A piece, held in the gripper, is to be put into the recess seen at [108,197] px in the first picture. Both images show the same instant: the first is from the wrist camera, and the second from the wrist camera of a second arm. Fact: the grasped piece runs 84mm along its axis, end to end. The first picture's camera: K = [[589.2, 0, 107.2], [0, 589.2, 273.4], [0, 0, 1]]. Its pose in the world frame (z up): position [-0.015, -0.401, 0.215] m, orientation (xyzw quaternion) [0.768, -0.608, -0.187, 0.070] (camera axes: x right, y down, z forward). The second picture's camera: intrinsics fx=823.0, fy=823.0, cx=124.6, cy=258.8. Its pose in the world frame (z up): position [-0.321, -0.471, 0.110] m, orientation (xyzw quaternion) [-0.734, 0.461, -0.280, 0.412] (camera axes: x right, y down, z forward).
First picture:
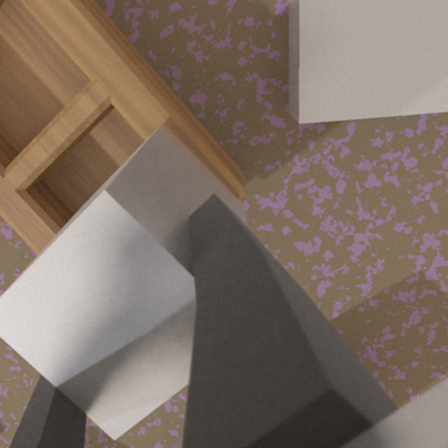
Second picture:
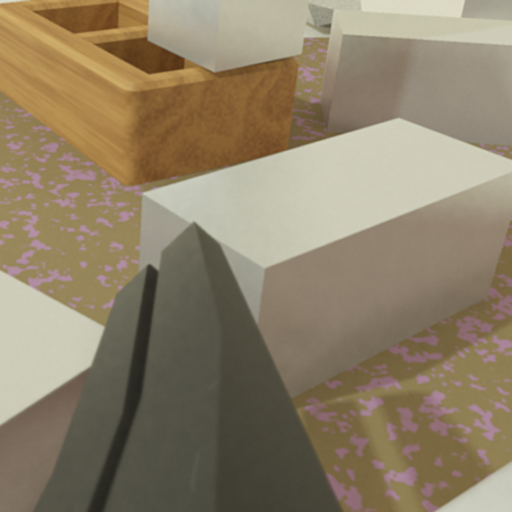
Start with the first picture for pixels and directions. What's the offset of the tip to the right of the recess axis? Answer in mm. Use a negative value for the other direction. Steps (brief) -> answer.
Tip at x=162, y=206, recess at x=108, y=197
Gap along the axis ≈ 2.2 mm
Pushed straight in, it lands at x=163, y=204
Its miss has a component of 55.5 px to the right
Scale that way ≈ 3.1 px/mm
Offset = 55.5 / 3.1 = 17.9 mm
Answer: 17.9

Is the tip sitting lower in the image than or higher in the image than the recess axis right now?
lower

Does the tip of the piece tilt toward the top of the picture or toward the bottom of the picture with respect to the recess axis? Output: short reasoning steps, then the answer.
Tip at x=162, y=206
50 mm back along its center line: x=138, y=261
If it were straight, that would be at x=138, y=254
The difference has a component of 7.0 px toward the bottom of the picture
At about 4.03 px/mm, that's 7.0 / 4.03 = 1.7 mm
Its back end leans asin(1.7 / 50) = 2° that way, so its tip points toward the top of the picture
Answer: up

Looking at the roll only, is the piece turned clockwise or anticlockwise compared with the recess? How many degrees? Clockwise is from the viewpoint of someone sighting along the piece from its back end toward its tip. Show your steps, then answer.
Across its tip, its midline runs from x=121, y=165 to x=202, y=245
Matched to the recess, that would run from x=123, y=163 to x=200, y=247
So it's rolled about 3° anticlockwise
Answer: 3° anticlockwise

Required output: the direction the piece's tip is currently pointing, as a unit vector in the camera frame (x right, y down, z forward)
[0.20, -0.37, 0.91]

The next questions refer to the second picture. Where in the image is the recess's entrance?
x=170, y=47

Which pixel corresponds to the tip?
x=223, y=47

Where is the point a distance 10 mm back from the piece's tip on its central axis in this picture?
x=226, y=16

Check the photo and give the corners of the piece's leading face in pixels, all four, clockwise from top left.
x=147, y=40, x=230, y=25, x=301, y=54, x=214, y=72

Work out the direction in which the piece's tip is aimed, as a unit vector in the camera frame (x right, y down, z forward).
[-0.03, 0.85, 0.53]

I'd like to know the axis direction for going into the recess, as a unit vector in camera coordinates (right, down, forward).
[-0.03, 0.86, 0.50]

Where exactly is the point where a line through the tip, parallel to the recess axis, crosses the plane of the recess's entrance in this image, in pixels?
x=222, y=53
